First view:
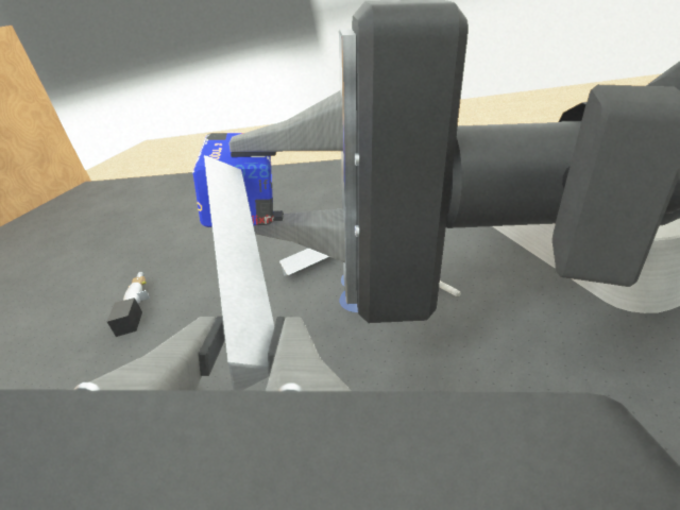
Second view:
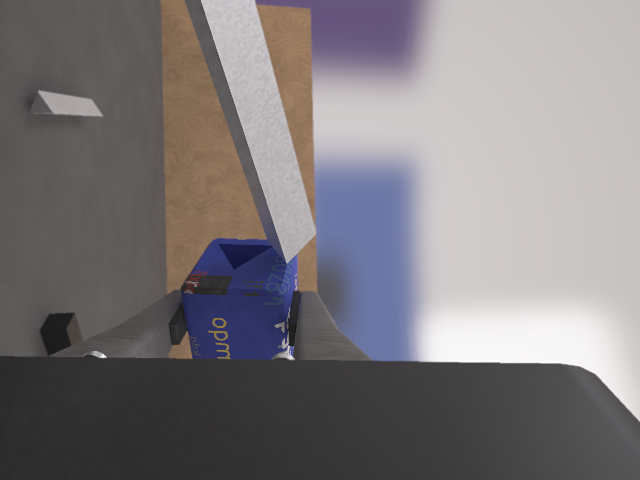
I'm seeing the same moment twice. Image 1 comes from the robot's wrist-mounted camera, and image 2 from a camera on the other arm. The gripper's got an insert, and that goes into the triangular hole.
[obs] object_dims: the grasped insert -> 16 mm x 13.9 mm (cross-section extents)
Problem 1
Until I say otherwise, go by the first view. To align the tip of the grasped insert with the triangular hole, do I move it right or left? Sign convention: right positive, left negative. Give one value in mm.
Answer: 4.1
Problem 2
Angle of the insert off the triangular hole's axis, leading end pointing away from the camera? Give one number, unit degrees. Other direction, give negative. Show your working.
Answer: Leading end at [218, 170]
50 mm back along its center line: [230, 250]
If it were straight, that would be at [205, 226]
The difference has a component of 20.8 px away from the camera
At about 2.6 px/mm, that's 20.8 / 2.6 = 8.0 mm
Its back end leans asin(8.0 / 50) = 9° that way, so its leading end points towards the camera
Answer: -9
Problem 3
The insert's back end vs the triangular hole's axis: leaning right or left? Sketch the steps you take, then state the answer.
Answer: Leading end at [218, 170]
50 mm back along its center line: [230, 250]
If it were straight, that would be at [205, 226]
The difference has a component of 29.8 px right
At about 3.11 px/mm, that's 29.8 / 3.11 = 9.6 mm
Its back end leans asin(9.6 / 50) = 11° that way, so its leading end points left
Answer: Right
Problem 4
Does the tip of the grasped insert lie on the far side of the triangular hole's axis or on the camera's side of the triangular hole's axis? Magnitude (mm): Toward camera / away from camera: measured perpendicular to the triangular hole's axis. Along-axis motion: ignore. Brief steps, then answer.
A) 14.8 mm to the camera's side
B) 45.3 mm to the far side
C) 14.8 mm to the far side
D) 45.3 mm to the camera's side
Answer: The first view: leading end at [218, 170], triangular hole at [222, 201]
The second view: leading end at [290, 246], triangular hole at [242, 252]
Let g be the gap along the axis, d the offset away from the first view's camera, and s the offset to the right in the first view
s ≈ -4.1 mm
In the first view it looks -12.3 mm out along the axis: 0.43 g + 0.9 d + 0.02 s = -12.3
In the second view it looks 0.3 mm out along the axis: 0.89 g + 0.24 d - 0.39 s = 0.3
Solving: g = 2.5 mm, d = -14.8 mm
Answer: A
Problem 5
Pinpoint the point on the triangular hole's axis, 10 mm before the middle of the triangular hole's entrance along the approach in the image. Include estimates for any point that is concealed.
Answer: [220, 211]
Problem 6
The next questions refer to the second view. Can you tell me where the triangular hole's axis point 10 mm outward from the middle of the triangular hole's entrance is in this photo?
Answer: [239, 223]
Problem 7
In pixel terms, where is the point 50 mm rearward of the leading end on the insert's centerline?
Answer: [239, 82]
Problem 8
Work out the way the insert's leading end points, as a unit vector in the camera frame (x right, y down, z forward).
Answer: [0.21, 0.81, 0.54]
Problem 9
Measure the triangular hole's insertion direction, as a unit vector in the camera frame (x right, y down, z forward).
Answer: [0.00, 0.90, 0.44]
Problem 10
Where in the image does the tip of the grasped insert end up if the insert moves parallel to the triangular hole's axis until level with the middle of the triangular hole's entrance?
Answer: [290, 254]
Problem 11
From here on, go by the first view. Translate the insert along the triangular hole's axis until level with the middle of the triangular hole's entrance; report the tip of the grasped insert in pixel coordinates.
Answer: [218, 168]
